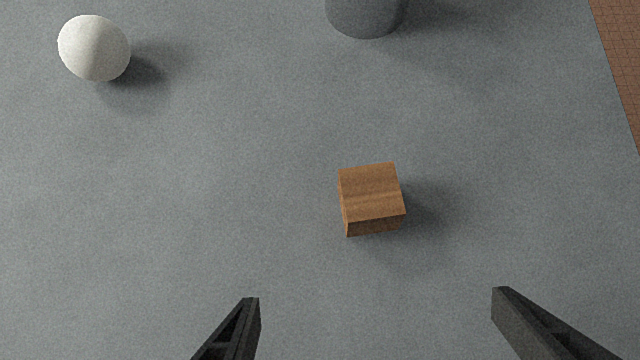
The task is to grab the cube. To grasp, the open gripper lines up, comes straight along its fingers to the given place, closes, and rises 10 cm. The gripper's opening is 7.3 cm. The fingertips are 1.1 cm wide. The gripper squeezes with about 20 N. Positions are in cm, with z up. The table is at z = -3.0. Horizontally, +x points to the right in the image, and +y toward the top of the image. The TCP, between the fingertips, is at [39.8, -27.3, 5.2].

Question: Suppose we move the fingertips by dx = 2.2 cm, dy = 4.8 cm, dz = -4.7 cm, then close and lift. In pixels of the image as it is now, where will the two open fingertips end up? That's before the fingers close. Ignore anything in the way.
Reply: [329, 213] and [488, 206]

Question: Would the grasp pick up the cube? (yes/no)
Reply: no

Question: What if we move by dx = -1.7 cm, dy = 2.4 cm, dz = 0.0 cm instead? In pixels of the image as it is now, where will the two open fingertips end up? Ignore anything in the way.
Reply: [215, 240] and [430, 230]

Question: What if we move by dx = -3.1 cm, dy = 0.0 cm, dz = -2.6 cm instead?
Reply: [188, 319] and [382, 310]

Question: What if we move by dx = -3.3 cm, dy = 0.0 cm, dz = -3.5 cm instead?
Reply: [190, 320] and [375, 312]
